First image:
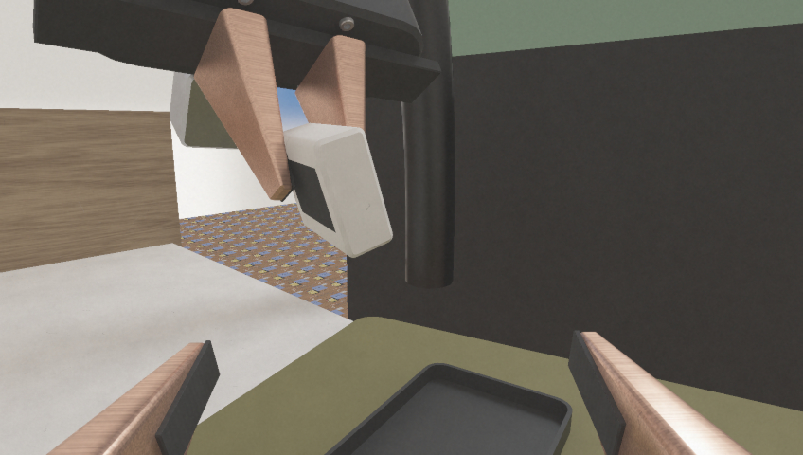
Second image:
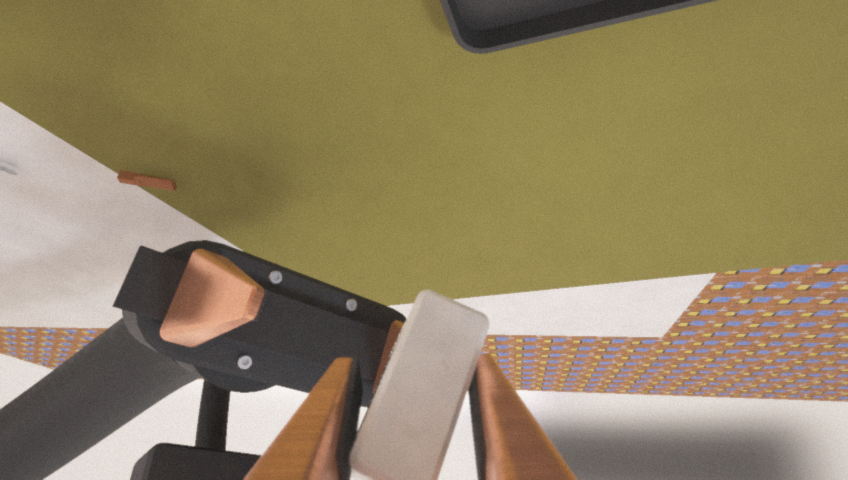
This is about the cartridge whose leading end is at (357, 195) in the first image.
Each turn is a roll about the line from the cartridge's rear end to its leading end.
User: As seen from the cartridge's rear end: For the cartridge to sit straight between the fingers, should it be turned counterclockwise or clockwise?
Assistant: Counterclockwise
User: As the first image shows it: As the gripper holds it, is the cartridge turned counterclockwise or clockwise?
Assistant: Counterclockwise
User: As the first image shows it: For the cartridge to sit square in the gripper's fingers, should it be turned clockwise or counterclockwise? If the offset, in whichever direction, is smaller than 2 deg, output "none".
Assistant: Clockwise
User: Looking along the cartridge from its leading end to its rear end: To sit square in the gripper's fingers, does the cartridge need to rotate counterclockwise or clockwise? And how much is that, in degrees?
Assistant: Clockwise, 23 deg
